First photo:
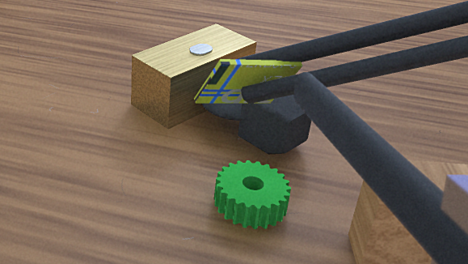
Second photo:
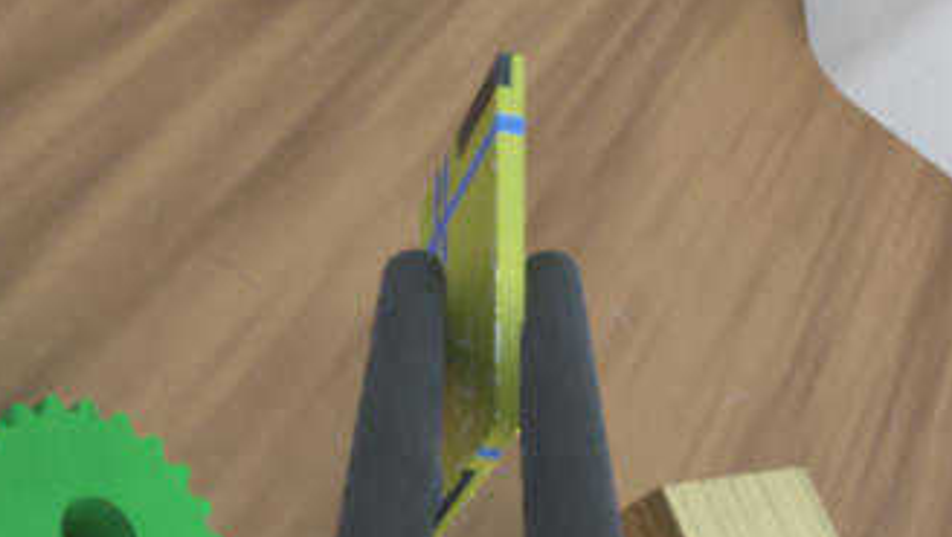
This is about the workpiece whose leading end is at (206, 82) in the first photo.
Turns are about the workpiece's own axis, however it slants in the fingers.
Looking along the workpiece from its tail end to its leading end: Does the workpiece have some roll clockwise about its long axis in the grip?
yes

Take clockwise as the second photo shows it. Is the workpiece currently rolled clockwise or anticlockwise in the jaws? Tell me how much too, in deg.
clockwise, 16 degrees

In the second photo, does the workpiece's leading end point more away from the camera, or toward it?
away

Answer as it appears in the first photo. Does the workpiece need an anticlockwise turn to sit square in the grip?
no

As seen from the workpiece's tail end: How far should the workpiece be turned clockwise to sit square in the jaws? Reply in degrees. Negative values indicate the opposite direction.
-16
